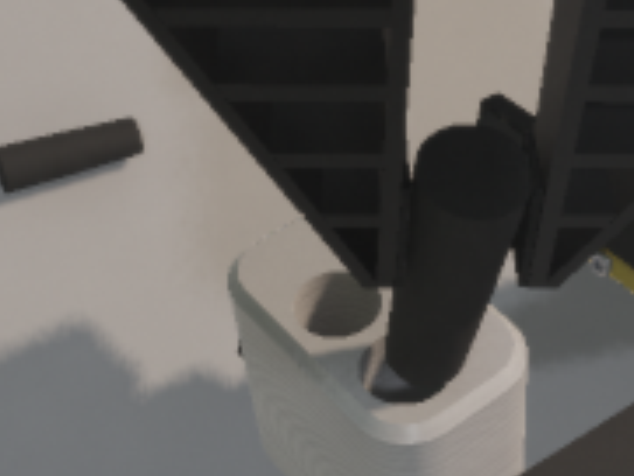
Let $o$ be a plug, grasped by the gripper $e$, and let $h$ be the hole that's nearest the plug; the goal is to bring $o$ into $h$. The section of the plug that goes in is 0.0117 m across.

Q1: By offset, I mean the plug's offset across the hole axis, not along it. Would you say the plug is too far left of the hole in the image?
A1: No
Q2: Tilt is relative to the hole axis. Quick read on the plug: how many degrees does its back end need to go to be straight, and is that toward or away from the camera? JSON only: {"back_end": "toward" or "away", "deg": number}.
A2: {"back_end": "away", "deg": 10.2}
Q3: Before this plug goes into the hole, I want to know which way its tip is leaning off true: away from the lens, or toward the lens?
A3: Away from the lens
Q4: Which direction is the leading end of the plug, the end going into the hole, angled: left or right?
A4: left
